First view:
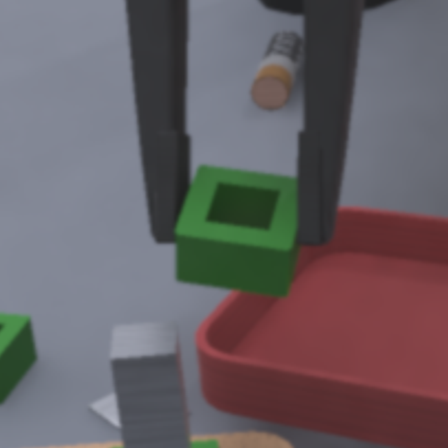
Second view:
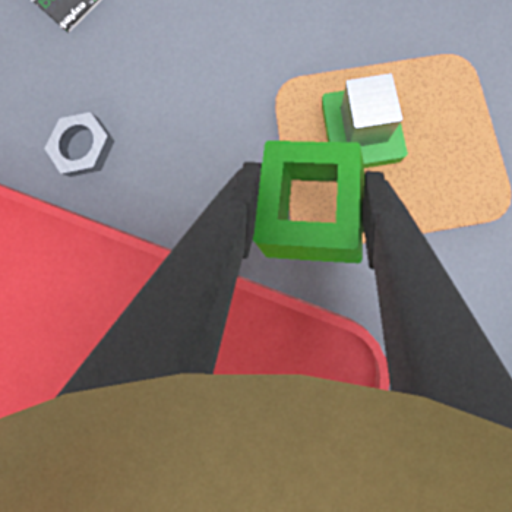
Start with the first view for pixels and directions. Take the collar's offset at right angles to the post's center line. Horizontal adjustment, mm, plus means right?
-22.9 mm
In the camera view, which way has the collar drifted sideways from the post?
To the right
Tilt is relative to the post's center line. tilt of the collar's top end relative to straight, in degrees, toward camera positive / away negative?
+14°
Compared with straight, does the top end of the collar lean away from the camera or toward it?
toward
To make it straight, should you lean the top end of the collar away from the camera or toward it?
away
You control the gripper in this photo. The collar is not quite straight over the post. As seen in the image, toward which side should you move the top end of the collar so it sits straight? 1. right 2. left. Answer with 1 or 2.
2
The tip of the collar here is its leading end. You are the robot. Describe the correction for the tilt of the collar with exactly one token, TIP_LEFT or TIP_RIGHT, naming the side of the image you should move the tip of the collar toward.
TIP_RIGHT
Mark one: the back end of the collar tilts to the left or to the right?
right
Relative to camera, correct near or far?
Near
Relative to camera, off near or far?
Far
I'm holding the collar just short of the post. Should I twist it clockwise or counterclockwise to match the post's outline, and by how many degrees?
Counterclockwise, 13 degrees.
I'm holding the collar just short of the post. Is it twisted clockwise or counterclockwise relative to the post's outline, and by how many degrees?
Clockwise, 13 degrees.
